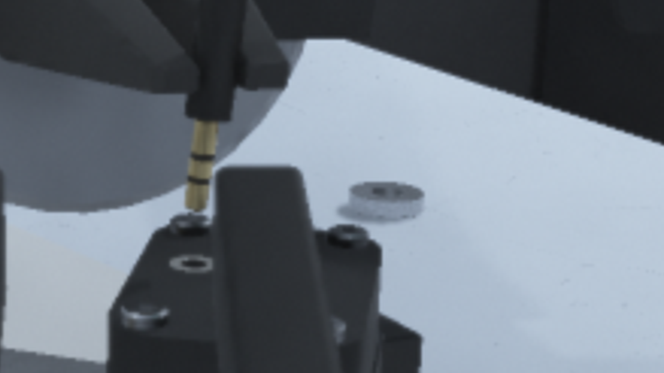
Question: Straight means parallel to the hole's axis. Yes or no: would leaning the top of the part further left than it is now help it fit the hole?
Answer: yes
